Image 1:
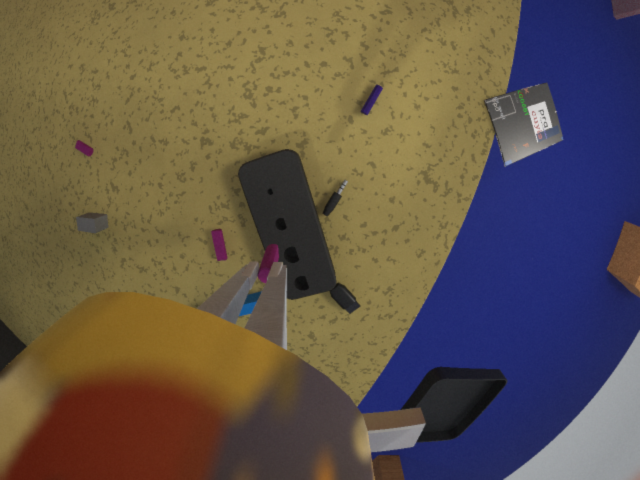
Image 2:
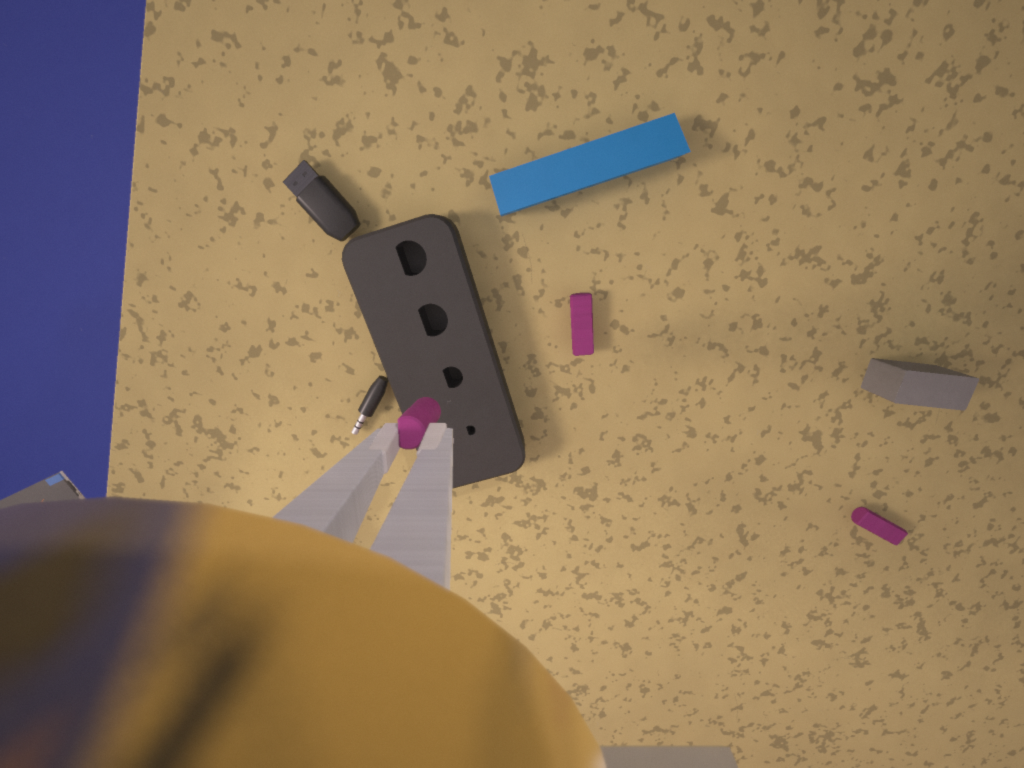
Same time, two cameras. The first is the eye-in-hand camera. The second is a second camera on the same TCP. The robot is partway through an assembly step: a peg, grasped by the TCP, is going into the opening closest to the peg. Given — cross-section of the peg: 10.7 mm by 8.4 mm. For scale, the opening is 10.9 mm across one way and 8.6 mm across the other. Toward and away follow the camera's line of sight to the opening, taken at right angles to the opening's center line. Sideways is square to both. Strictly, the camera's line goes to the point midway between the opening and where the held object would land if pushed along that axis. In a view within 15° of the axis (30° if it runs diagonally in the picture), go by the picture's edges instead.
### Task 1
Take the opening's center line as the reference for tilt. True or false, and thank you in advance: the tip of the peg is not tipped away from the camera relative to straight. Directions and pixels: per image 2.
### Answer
False

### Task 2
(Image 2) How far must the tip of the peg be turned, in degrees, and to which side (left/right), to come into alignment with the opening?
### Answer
4 degrees, left

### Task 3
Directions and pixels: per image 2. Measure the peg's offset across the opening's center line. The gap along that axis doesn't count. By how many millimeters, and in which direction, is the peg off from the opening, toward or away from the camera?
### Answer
2.5 mm toward the camera

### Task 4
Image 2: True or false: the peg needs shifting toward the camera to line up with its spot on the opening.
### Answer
False

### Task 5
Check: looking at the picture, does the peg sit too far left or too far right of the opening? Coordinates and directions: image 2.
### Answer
Too far left

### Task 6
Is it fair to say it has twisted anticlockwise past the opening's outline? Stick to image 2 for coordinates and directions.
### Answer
No

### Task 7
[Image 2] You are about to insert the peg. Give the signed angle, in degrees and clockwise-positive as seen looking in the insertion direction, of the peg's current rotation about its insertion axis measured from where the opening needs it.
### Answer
+17°
